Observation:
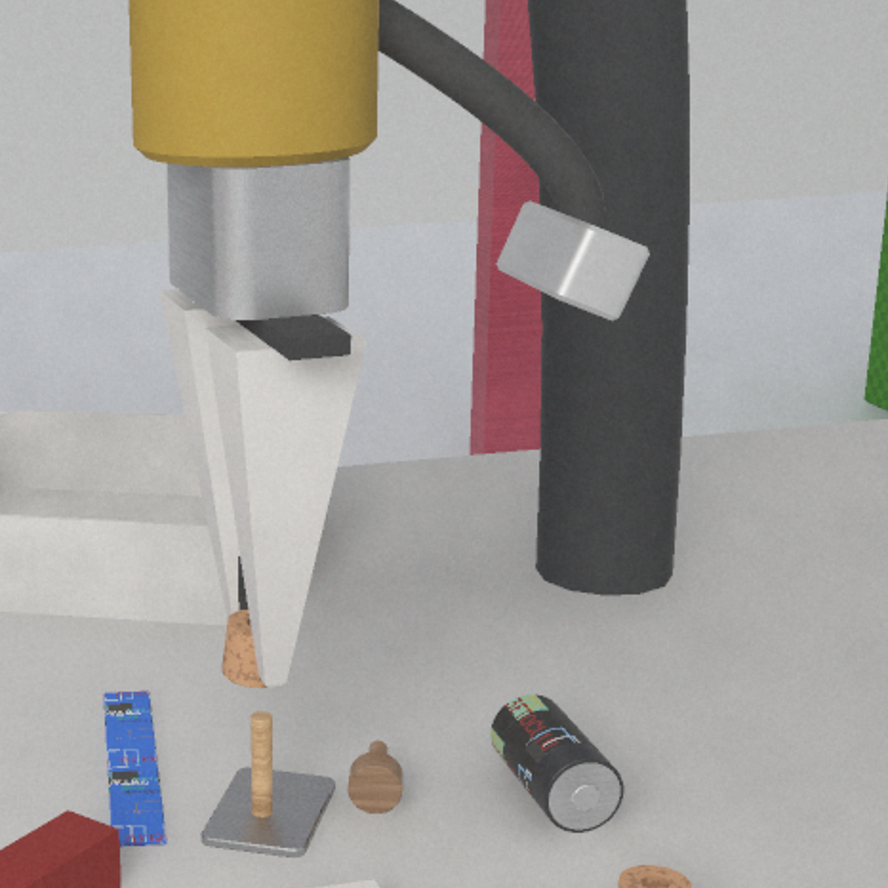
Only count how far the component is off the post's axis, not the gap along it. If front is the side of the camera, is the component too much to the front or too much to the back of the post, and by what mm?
Too much to the back, 4.1 mm.

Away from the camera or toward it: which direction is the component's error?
Away from the camera.

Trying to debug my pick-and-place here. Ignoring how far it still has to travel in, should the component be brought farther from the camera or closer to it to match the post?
Closer

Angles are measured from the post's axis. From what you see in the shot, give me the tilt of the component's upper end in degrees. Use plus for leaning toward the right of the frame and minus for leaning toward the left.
7.3°

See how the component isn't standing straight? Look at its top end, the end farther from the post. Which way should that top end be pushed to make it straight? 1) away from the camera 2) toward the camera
1

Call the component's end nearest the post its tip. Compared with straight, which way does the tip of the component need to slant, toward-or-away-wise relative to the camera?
Toward the camera

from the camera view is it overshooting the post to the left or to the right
to the left

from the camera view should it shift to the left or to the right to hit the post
to the right

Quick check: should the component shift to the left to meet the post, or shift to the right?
It should shift to the right.
